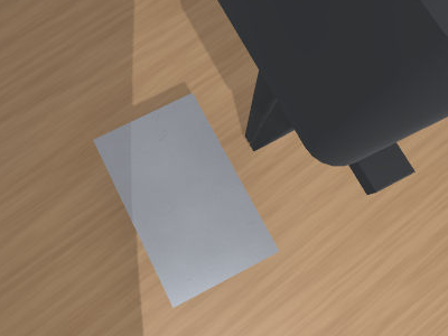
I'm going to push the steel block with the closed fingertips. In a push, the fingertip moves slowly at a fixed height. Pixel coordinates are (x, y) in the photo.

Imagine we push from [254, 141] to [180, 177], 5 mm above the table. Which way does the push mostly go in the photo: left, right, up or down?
left

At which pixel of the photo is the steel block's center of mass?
[183, 198]

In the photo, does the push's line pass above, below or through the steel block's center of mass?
Above it

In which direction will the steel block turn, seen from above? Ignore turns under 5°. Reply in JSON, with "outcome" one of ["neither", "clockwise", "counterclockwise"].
{"outcome": "counterclockwise"}
